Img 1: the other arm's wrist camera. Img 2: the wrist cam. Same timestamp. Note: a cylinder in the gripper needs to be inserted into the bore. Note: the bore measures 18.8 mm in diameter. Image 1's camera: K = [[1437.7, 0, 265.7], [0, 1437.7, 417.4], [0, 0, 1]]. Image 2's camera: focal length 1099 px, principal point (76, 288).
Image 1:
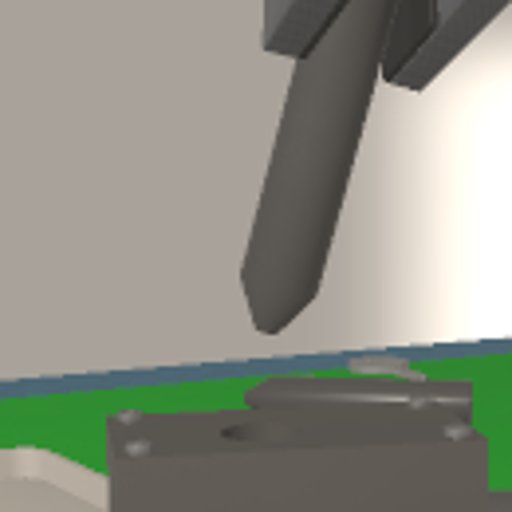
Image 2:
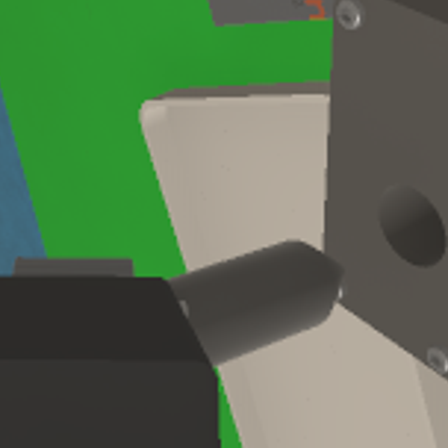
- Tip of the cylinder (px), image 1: (266, 331)

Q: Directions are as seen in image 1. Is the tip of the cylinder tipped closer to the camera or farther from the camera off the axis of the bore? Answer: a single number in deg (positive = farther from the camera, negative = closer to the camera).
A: 3
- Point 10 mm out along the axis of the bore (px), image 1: (261, 388)

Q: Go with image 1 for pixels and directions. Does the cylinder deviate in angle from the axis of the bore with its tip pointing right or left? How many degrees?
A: 16° left

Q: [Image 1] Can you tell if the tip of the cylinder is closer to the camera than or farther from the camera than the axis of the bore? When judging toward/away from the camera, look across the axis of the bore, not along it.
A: Closer

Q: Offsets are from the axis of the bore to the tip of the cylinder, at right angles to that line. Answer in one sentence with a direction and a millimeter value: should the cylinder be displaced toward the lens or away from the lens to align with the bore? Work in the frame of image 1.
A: It should be displaced 1.5 mm away from the lens.
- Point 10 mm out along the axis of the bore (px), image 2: (375, 245)
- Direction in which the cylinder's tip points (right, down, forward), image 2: [0.78, -0.24, 0.58]
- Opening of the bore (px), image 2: (411, 226)
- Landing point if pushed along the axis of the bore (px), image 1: (267, 433)
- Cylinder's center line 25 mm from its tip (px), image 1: (295, 220)
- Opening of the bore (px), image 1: (262, 432)
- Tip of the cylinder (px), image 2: (334, 271)
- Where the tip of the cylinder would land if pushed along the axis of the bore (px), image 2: (417, 226)
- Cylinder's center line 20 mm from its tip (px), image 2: (265, 296)
